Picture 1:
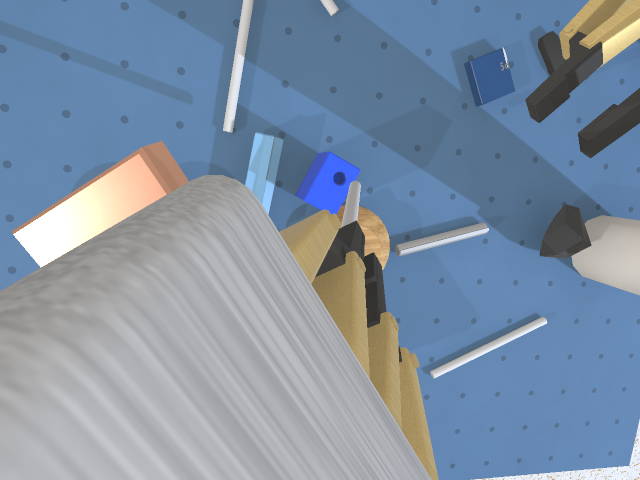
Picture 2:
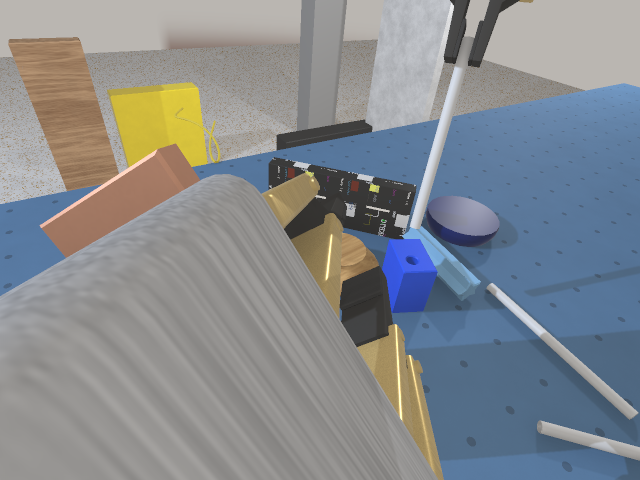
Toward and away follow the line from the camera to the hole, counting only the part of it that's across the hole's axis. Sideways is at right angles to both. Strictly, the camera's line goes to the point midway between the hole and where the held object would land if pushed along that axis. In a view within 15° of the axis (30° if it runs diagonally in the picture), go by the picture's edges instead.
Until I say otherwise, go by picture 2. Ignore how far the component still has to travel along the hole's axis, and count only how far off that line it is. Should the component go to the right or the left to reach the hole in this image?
The right
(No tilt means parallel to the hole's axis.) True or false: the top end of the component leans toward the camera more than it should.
False
